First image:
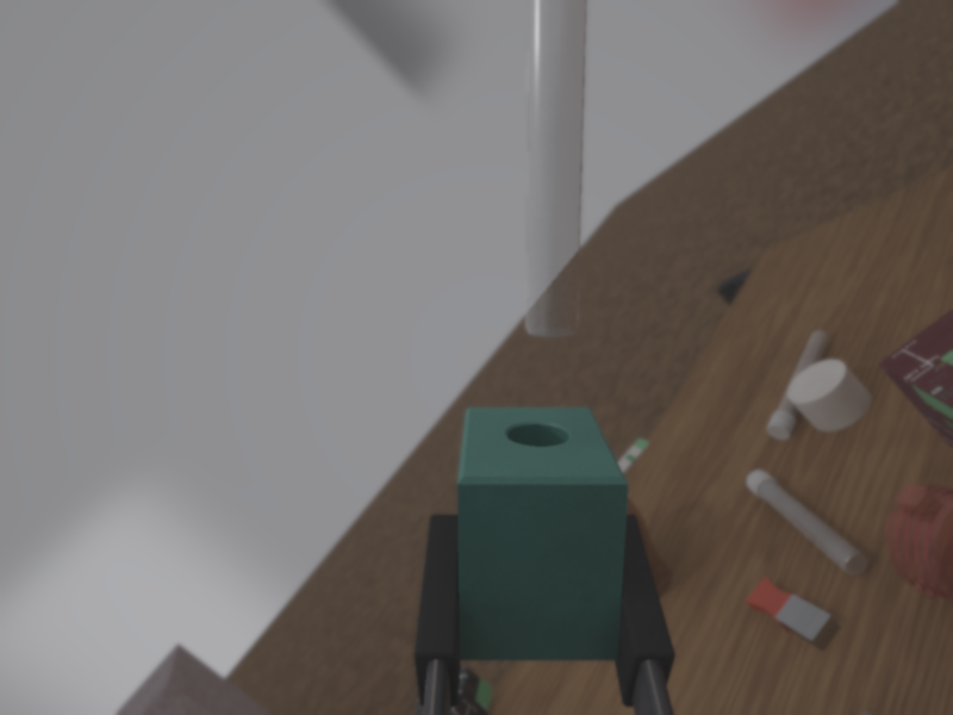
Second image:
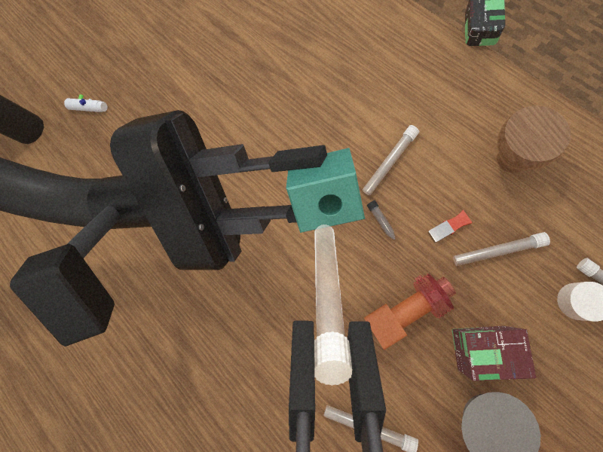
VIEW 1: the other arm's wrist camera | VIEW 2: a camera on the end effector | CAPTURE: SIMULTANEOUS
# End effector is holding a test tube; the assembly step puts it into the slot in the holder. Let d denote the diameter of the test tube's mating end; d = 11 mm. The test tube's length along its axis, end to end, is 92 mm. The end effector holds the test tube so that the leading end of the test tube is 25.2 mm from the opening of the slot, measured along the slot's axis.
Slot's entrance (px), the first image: [538, 433]
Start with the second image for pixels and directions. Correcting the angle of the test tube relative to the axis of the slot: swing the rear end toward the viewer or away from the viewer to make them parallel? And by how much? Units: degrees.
Away, 1°
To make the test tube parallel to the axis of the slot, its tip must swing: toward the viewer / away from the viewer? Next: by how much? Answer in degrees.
Toward, 1°
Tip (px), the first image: [551, 332]
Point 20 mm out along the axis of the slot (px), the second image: [332, 222]
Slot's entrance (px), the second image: [330, 205]
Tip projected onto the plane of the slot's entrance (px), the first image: [548, 442]
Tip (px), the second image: [324, 232]
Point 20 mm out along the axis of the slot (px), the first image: [539, 349]
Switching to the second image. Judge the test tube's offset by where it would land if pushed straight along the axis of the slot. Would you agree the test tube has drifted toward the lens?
No
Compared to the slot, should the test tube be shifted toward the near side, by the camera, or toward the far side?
Toward the near side, 2.7 mm.
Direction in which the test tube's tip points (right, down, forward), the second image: [0.00, -0.52, 0.85]
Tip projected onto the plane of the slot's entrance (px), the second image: [322, 209]
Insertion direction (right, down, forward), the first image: [0.00, 0.97, 0.25]
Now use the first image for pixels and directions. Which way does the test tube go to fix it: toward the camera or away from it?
Away from the camera, 5.0 mm.
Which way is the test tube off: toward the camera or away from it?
Toward the camera, 5.0 mm.
